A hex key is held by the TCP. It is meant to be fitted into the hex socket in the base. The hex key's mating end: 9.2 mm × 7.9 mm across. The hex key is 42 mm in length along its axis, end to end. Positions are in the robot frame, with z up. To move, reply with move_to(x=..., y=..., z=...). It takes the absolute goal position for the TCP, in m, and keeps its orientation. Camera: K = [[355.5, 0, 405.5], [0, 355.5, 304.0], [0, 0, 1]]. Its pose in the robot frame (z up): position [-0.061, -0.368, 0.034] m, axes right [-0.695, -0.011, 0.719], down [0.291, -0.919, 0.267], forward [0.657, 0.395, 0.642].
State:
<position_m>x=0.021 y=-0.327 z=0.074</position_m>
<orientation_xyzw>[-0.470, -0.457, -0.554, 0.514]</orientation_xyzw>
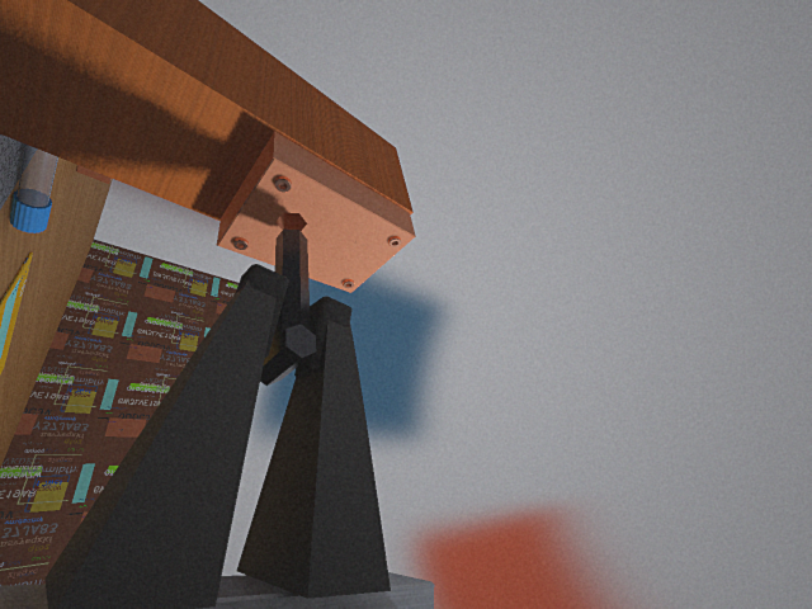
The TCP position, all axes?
x=0.021 y=-0.327 z=0.074
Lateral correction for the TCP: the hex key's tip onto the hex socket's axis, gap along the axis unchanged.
move_to(x=0.021, y=-0.327, z=0.074)
